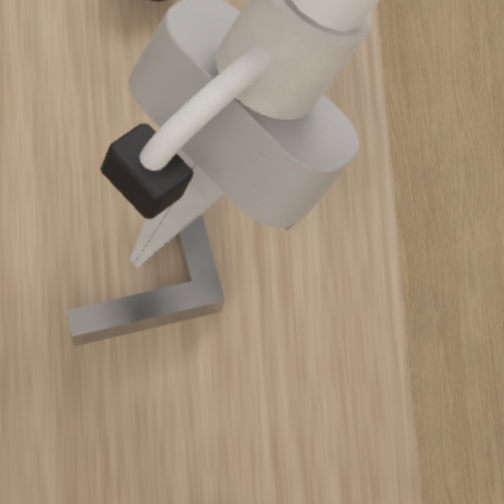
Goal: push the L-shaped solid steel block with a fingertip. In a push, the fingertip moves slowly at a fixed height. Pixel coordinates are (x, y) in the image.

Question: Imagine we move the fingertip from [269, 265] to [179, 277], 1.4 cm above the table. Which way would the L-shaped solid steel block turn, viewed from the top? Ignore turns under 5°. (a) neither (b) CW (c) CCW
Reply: a
